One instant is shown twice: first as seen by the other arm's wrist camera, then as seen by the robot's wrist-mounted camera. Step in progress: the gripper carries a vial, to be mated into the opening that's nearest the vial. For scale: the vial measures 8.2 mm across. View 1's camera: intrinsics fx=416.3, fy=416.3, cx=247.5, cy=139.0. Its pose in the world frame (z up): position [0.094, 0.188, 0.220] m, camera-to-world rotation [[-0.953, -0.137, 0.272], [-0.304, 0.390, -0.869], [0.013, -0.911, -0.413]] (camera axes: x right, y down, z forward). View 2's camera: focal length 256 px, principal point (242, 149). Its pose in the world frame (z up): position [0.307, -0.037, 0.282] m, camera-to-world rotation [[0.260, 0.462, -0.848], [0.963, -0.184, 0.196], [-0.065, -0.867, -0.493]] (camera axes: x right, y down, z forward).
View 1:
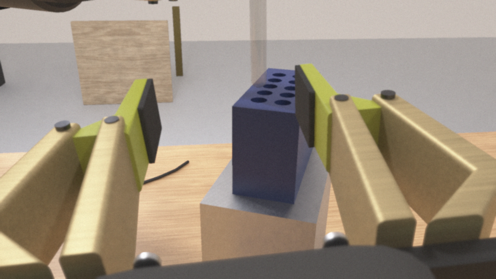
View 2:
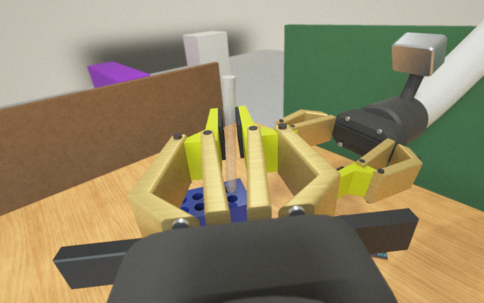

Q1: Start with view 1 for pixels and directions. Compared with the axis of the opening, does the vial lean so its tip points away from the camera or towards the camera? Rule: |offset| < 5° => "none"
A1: none
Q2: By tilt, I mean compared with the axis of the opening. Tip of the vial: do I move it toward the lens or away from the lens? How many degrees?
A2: Toward the lens, 3°
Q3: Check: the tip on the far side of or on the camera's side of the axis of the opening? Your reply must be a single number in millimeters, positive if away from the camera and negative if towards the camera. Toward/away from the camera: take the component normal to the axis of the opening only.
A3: 0
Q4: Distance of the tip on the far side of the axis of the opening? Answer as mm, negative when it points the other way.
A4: 0
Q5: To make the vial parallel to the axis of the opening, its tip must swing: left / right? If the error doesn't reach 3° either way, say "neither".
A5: neither
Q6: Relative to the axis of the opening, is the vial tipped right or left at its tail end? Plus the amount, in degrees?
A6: 2° left
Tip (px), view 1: (258, 87)
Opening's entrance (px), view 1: (258, 100)
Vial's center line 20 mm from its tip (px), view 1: (258, 49)
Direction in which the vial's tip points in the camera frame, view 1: [0.02, 0.88, 0.47]
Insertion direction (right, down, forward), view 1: [-0.01, 0.91, 0.41]
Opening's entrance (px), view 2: (232, 198)
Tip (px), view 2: (231, 191)
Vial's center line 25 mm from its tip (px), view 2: (230, 164)
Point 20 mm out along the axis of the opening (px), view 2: (229, 178)
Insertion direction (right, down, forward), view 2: [0.07, 0.87, 0.49]
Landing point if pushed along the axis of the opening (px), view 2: (232, 198)
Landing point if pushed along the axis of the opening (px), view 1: (258, 99)
